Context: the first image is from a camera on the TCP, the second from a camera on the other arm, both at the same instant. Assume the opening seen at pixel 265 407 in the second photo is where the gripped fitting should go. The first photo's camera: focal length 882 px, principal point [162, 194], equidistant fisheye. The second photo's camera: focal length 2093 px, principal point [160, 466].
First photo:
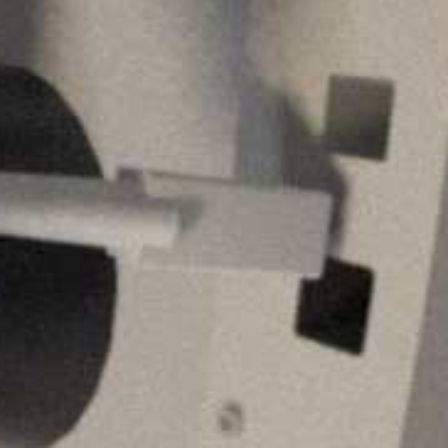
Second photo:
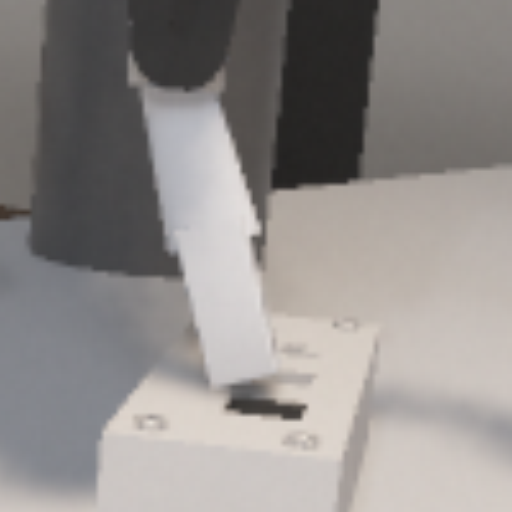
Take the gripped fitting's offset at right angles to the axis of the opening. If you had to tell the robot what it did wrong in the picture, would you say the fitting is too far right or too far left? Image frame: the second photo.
I'd say it's too far left.

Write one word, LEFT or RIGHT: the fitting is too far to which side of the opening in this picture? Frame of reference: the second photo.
LEFT

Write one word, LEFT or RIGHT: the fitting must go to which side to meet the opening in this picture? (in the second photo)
RIGHT

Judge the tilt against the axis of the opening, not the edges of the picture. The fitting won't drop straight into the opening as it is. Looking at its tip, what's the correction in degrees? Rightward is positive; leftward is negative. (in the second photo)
-19°

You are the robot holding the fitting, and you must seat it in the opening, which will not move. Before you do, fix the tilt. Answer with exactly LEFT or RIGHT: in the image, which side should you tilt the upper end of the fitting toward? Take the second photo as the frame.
RIGHT

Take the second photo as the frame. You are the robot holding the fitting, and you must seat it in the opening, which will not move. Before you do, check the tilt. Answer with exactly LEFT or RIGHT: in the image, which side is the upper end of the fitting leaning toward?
LEFT

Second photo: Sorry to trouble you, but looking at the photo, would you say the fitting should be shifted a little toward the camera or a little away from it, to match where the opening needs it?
toward

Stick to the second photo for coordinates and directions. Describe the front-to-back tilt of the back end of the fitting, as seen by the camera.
Leaning away from the camera

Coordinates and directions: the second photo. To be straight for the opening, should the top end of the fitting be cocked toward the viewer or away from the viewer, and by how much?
Toward the viewer, 5°
